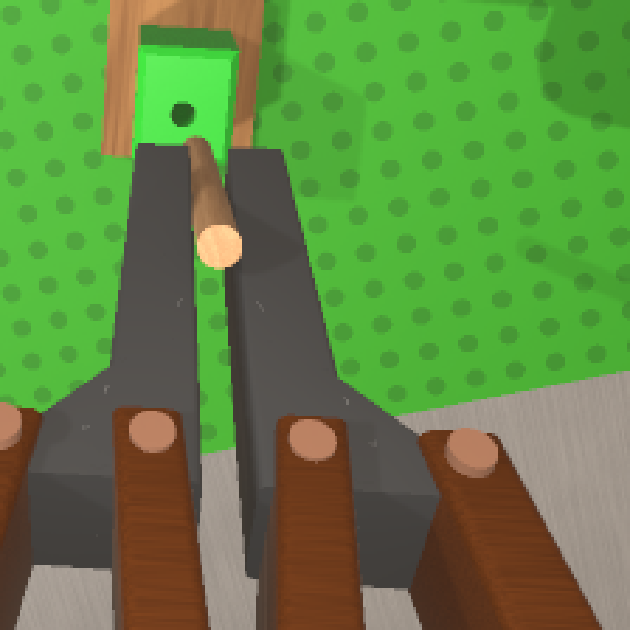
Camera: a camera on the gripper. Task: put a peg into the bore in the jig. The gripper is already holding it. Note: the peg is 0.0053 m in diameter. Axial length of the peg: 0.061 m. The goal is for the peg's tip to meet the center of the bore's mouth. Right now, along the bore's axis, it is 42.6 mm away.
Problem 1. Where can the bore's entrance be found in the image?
(183, 114)
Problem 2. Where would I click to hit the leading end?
(196, 150)
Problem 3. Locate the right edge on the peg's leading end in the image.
(211, 150)
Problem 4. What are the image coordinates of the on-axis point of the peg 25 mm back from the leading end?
(203, 180)
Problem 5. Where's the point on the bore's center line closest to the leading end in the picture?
(191, 173)
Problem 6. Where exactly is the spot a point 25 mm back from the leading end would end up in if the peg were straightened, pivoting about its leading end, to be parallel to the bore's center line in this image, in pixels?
(204, 196)
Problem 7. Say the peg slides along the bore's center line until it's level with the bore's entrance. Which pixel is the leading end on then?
(187, 95)
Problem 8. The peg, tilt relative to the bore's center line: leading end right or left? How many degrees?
0°
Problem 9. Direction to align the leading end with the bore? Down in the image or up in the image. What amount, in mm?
4.3 mm down
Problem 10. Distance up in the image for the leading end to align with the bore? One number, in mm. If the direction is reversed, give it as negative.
-4.3
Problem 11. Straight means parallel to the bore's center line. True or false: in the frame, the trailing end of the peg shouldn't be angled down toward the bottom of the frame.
False
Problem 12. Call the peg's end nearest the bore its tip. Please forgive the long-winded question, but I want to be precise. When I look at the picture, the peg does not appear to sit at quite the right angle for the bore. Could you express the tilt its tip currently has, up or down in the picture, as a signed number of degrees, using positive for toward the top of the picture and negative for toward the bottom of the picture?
-6°
